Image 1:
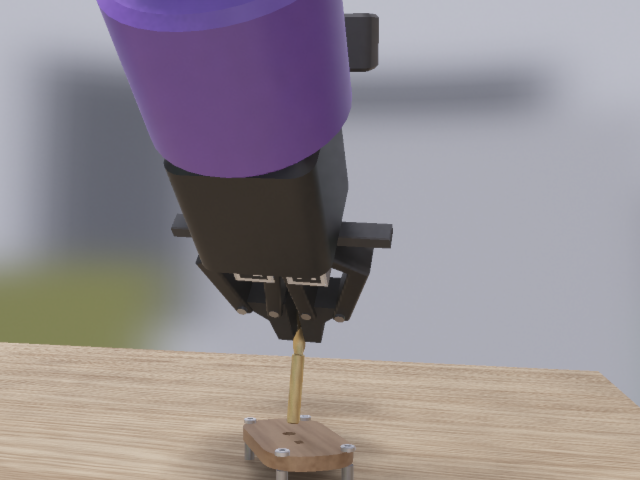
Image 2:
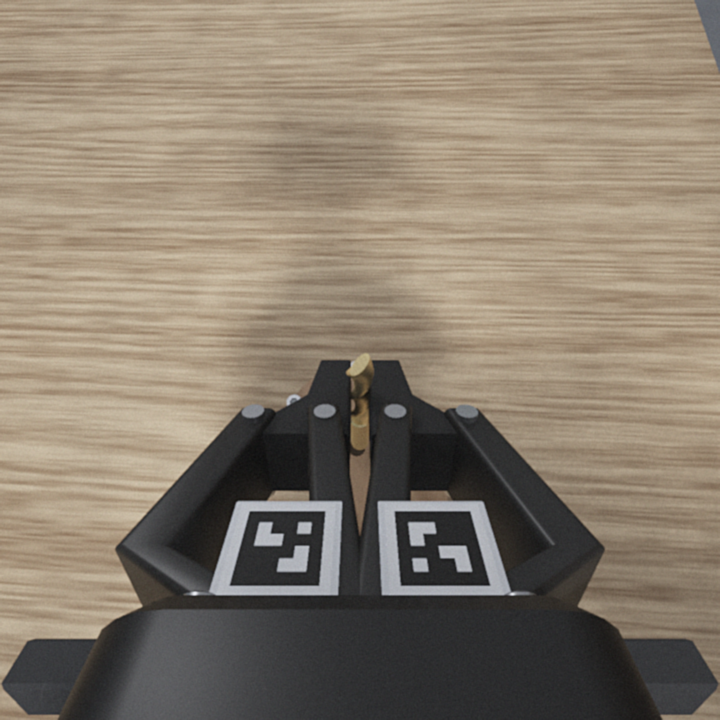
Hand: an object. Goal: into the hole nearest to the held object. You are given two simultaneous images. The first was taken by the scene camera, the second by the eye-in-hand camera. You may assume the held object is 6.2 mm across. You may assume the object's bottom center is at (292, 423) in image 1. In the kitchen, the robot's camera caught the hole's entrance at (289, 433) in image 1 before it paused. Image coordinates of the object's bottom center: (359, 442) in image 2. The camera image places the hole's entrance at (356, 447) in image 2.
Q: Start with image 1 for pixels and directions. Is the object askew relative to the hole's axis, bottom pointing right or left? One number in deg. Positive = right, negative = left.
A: -4

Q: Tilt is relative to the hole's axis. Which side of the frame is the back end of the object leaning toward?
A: Right

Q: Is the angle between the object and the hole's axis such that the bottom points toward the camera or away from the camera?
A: Toward

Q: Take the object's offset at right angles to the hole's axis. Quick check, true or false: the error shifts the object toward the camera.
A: False

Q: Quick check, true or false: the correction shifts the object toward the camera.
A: True
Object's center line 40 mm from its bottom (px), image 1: (299, 337)
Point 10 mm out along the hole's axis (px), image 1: (289, 412)
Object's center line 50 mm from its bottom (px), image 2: (359, 397)
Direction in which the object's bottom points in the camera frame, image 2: [0.00, 0.41, 0.91]
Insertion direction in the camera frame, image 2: [0.05, 0.35, 0.93]
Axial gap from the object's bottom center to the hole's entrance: 4.7 mm
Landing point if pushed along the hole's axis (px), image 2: (360, 444)
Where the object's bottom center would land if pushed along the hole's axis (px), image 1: (292, 433)
